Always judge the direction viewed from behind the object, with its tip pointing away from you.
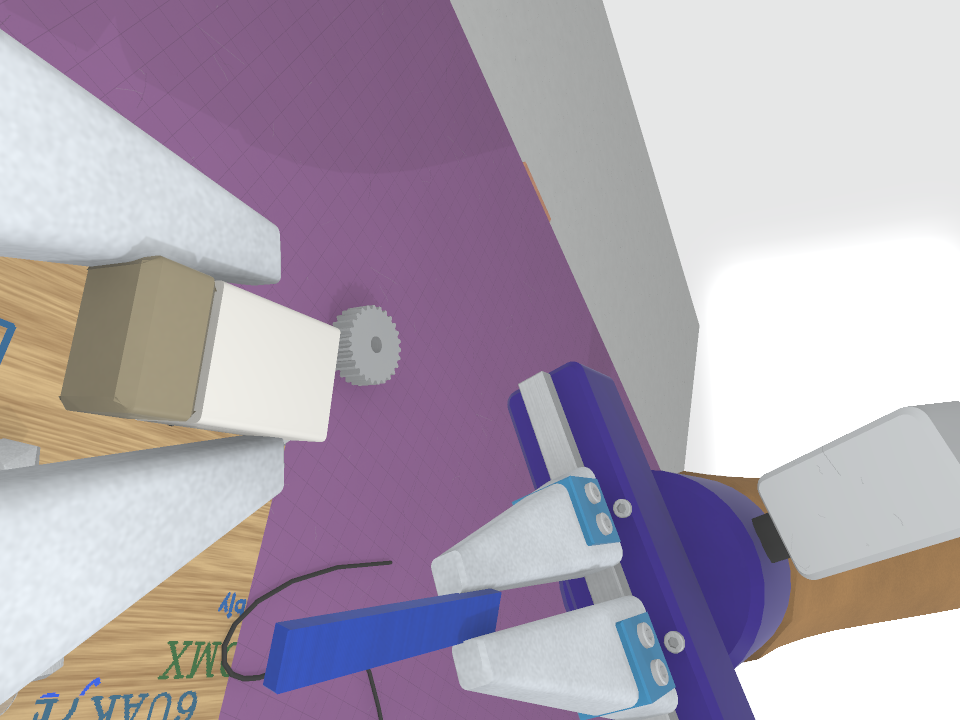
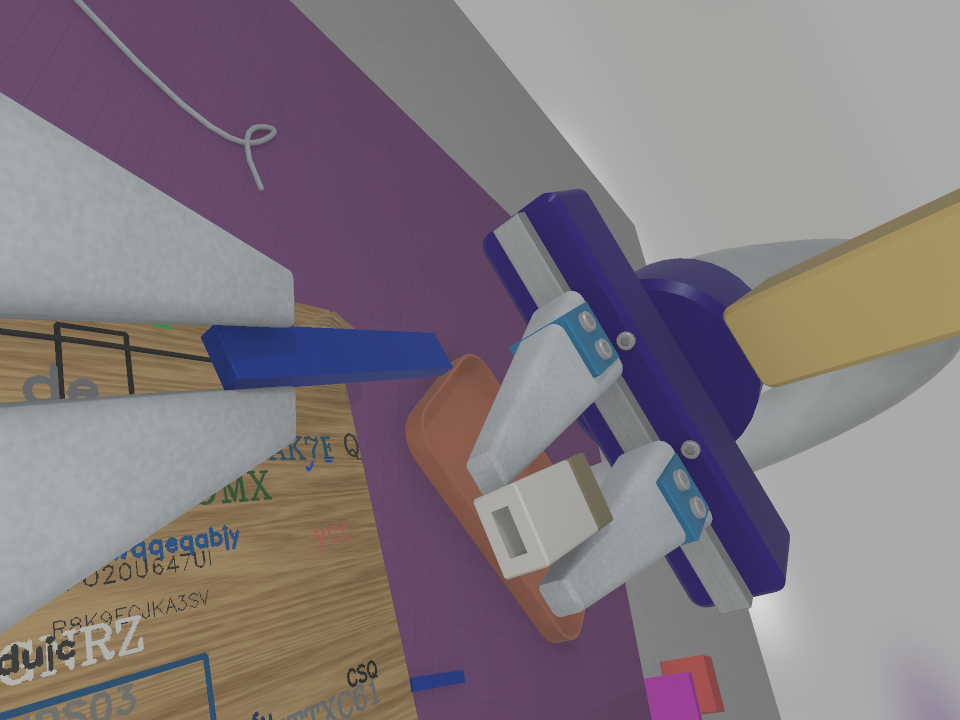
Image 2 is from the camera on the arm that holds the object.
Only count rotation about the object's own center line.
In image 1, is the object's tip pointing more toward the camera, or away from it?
toward

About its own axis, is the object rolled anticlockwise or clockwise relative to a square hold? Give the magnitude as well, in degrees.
32° anticlockwise
